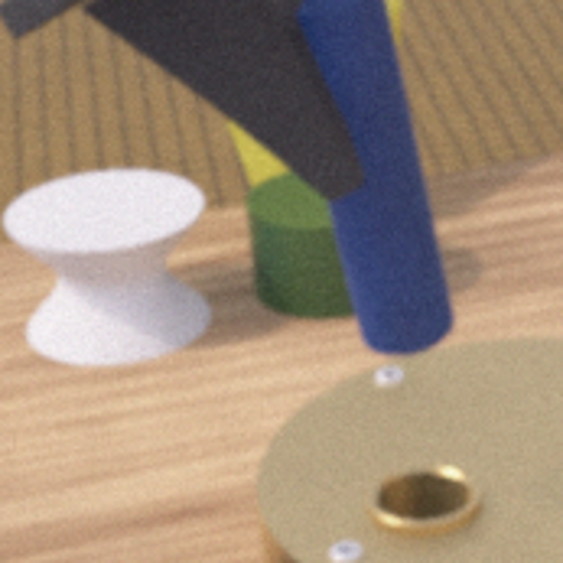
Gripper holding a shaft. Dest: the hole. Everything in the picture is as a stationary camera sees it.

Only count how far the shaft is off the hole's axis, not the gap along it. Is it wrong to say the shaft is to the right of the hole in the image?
Yes

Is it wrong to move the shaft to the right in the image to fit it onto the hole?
No

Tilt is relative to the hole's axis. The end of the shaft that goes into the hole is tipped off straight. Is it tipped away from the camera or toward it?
away

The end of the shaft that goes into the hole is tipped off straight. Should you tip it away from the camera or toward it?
toward

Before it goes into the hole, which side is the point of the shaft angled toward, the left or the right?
It's angled toward the right.

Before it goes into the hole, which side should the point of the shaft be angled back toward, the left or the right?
It should be angled back toward the left.

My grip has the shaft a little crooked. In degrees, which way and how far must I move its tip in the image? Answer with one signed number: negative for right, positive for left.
8°
